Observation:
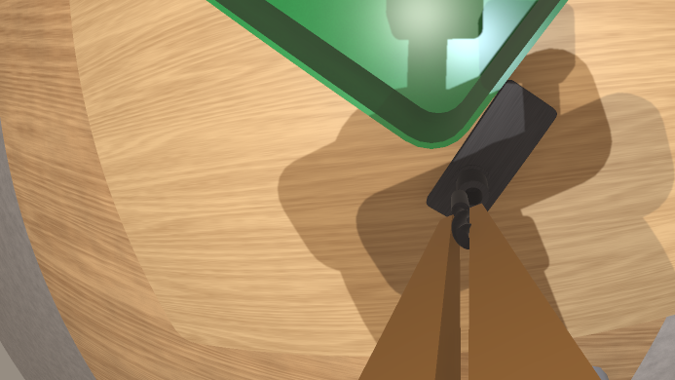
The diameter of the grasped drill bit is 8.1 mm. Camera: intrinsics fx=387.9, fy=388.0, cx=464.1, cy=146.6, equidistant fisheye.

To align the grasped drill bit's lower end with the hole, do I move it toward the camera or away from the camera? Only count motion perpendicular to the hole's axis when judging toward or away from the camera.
away
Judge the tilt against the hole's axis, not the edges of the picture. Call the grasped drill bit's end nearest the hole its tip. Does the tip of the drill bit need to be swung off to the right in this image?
Yes.
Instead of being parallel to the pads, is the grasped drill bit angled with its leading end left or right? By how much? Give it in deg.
left, 7 deg
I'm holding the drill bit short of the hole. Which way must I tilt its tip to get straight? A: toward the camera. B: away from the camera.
A
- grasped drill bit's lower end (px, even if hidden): (459, 197)
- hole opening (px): (472, 196)
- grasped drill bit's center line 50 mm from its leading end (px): (462, 224)
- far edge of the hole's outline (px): (473, 205)
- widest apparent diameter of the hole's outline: 20 px
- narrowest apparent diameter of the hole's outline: 18 px
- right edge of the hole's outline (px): (482, 196)
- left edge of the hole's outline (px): (463, 196)
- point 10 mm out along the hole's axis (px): (473, 204)
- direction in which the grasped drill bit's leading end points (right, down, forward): [-0.03, -0.07, 1.00]
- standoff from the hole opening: 11.7 mm
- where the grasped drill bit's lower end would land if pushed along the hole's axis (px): (459, 187)
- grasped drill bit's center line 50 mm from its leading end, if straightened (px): (459, 252)
